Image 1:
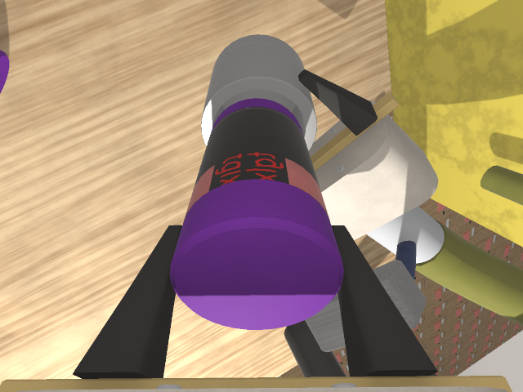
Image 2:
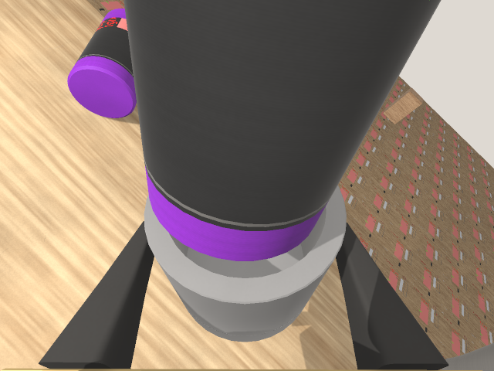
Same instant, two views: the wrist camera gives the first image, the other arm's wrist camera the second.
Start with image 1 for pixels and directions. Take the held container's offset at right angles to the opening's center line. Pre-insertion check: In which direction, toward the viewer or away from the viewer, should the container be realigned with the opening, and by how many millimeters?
Toward the viewer, 2.7 mm

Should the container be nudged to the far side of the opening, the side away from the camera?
No

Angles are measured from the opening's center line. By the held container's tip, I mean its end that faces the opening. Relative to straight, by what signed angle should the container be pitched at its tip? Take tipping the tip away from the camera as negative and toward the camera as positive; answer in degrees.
+11°

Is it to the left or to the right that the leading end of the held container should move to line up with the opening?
right
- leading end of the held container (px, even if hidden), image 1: (256, 143)
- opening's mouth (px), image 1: (259, 133)
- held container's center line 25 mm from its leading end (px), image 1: (256, 164)
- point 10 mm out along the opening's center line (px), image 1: (259, 143)
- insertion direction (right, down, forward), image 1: [-0.01, -0.74, 0.67]
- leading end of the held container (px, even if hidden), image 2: (236, 189)
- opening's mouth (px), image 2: (245, 199)
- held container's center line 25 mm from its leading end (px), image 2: (249, 125)
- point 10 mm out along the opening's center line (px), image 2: (245, 181)
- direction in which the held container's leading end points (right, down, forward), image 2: [-0.16, 0.70, 0.69]
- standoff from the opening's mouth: 6.1 mm
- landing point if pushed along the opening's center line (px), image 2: (236, 200)
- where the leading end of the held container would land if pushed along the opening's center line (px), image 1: (256, 137)

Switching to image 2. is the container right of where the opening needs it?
no

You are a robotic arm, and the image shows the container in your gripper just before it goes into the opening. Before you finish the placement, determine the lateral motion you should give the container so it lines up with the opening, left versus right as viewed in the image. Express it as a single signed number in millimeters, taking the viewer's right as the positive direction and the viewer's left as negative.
+3.0 mm
